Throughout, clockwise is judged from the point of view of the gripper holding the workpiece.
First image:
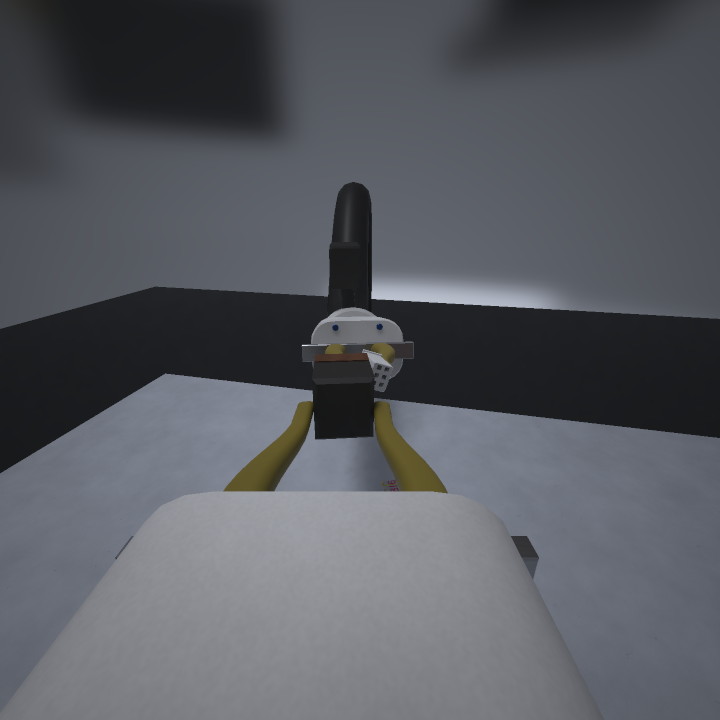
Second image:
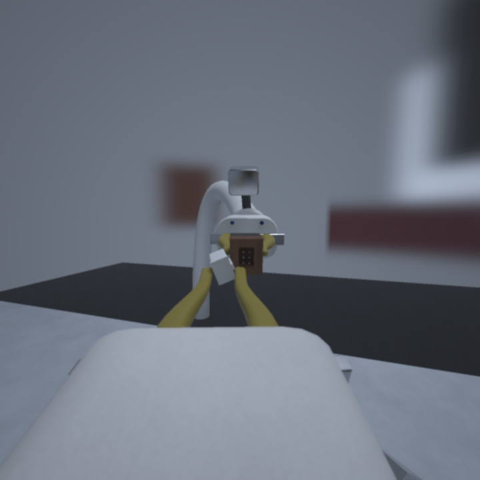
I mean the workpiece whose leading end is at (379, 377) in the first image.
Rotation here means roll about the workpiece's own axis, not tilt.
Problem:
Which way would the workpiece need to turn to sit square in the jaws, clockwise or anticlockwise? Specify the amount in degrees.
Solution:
clockwise, 20 deg

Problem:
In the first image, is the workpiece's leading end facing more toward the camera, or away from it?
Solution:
toward

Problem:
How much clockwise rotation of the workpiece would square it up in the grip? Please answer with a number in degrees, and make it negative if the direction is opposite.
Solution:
20
